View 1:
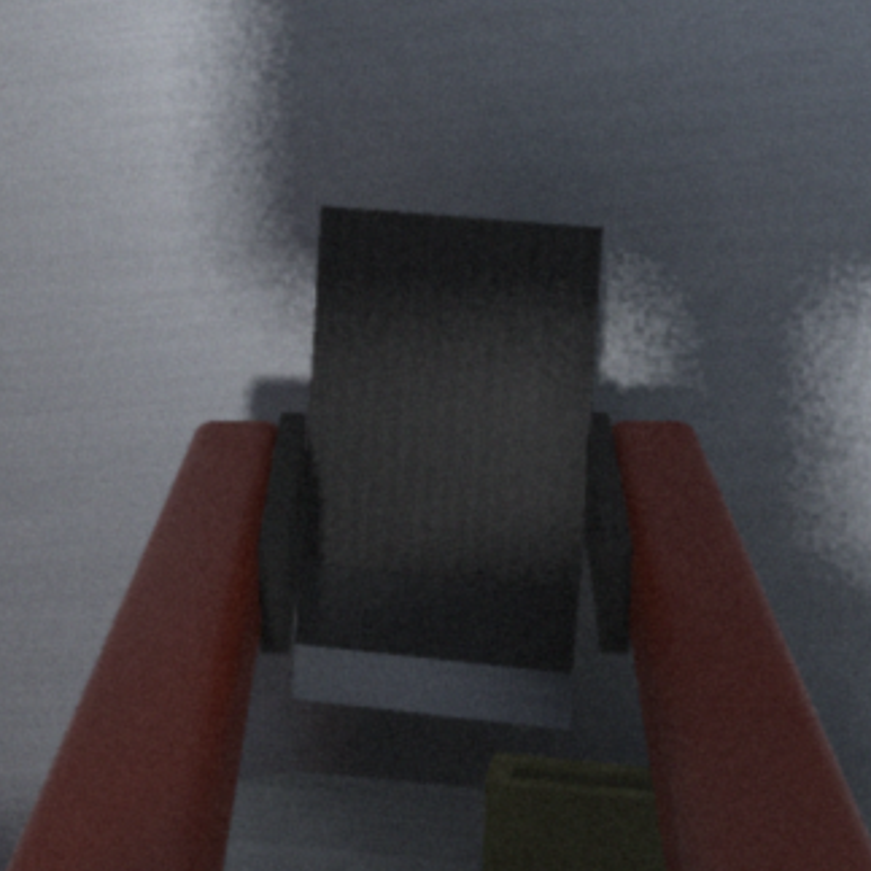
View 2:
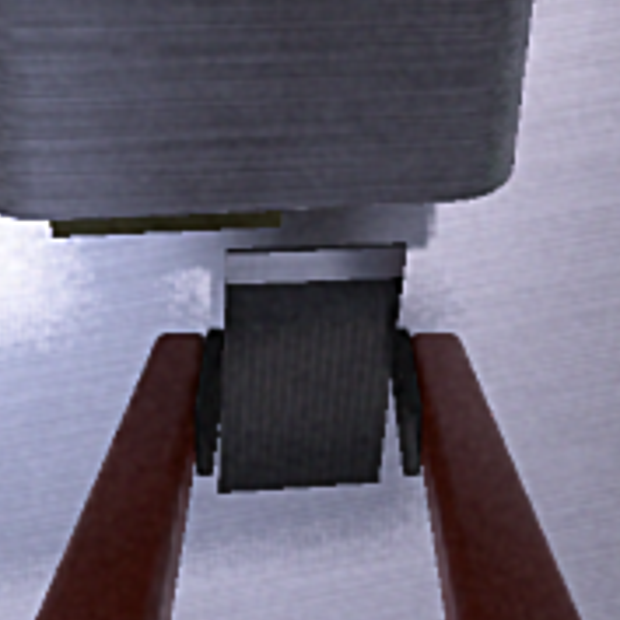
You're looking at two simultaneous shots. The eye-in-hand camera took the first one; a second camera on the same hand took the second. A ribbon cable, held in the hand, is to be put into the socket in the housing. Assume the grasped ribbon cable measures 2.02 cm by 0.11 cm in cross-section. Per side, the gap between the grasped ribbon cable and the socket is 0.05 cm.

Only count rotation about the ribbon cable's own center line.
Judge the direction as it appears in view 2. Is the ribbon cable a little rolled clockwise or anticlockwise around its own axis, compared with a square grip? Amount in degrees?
anticlockwise, 9°
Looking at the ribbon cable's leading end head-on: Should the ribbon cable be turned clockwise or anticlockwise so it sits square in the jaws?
clockwise
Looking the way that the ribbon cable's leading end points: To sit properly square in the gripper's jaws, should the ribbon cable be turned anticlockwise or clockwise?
anticlockwise
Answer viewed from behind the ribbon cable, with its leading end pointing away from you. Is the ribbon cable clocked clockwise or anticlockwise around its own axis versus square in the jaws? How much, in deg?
clockwise, 9°
